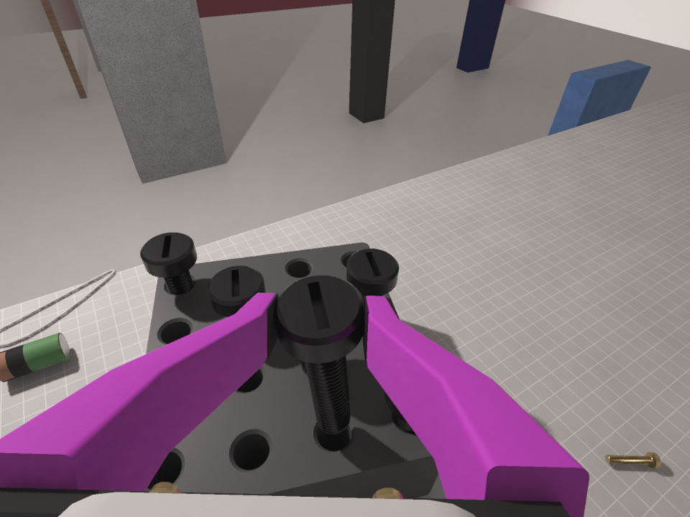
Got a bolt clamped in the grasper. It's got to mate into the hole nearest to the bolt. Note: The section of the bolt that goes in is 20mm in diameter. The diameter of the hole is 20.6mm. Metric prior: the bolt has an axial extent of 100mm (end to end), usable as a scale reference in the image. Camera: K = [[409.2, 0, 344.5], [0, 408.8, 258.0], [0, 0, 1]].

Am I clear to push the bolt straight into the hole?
No. Swing the bolt's back end 4° right, pivoting on its lower end. Move the bolt 2.4 mm to the near side. Then push it straight in.

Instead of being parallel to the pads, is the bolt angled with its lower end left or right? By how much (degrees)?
4° right
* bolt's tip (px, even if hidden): (333, 418)
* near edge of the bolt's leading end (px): (333, 433)
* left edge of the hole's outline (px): (316, 432)
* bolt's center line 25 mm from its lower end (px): (330, 396)
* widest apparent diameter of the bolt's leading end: 32 px
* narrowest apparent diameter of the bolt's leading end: 30 px
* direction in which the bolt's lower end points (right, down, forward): [0.05, 0.73, 0.68]
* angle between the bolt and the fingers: 58°
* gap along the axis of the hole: 12.6 mm
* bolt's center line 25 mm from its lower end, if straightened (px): (334, 395)
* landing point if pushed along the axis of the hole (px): (333, 428)
